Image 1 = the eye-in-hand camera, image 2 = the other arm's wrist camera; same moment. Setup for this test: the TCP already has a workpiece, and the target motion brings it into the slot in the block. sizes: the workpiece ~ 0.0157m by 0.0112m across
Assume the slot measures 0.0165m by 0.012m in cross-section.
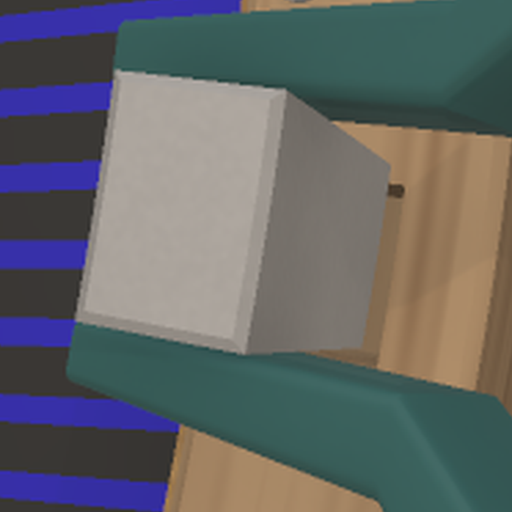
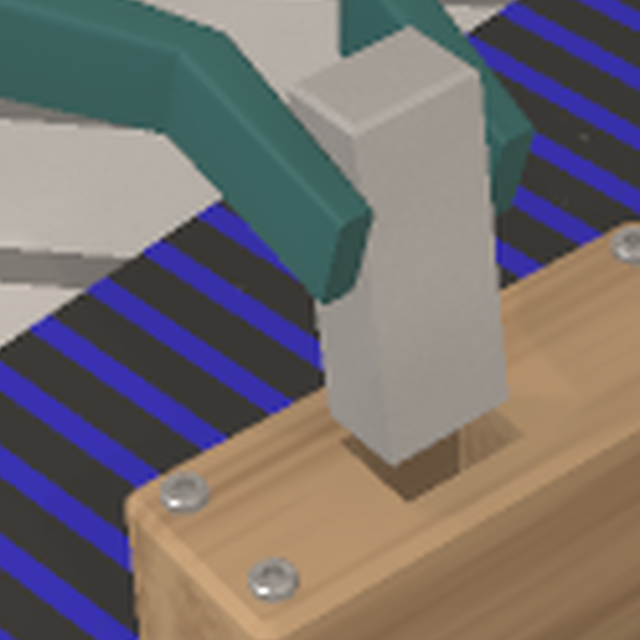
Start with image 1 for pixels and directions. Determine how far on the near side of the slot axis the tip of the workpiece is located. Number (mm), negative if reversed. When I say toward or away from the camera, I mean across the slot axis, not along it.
0.0
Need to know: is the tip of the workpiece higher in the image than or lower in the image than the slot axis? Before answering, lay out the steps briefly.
Tip at (318, 246), slot at (330, 268)
Gap along the axis ≈ 5.0 mm
Pushed straight in, it lands at (333, 249)
Its miss has a component of 19.4 px toward the top of the picture
Scale that way ≈ 11.19 px/mm
Offset = 19.4 / 11.19 = 1.7 mm
So: Higher
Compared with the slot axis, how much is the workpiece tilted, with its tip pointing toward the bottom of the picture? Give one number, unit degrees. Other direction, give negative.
1
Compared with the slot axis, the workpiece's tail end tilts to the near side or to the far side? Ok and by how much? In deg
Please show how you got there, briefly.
If it were straight, the workpiece would be seen about 16° from end-on
It's seen about 12° from end-on
Its tail end leans 16 - 12 = 4° to the near side, so its tip points to the far side
So: 4° to the near side
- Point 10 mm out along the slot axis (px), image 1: (299, 264)
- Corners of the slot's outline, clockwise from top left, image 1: (283, 169), (405, 185), (376, 370), (255, 347)
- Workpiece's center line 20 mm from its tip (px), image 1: (268, 232)
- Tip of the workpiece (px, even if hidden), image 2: (419, 412)
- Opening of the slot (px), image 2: (432, 438)
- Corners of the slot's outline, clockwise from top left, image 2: (339, 441), (457, 376), (526, 435), (407, 503)
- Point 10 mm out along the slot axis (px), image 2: (431, 372)
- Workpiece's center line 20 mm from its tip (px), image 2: (403, 268)
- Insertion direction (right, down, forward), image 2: [0.03, 0.75, 0.66]
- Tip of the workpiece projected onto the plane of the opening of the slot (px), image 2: (420, 445)
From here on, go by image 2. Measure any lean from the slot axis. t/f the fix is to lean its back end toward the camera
true
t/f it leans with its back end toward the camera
false
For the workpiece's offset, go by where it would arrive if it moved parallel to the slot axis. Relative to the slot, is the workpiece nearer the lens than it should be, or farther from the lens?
Nearer
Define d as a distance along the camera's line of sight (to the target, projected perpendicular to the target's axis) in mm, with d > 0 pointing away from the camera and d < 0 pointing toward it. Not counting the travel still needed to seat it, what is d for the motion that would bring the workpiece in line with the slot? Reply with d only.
1.1
